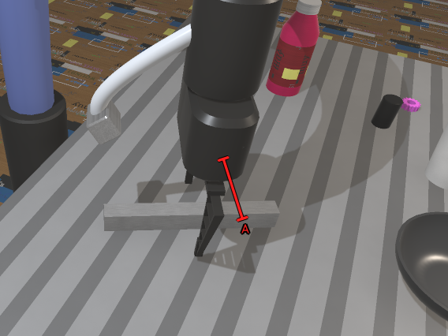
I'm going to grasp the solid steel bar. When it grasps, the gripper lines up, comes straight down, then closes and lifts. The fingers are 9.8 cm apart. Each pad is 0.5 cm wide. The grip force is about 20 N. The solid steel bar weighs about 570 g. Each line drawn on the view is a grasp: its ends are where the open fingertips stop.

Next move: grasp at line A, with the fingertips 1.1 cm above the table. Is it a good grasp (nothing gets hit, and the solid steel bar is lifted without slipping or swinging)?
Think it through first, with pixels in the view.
Open fingertips: (223, 158) and (242, 218)
Way in: a finger hits the solid steel bar at (242, 214).
Answer: No
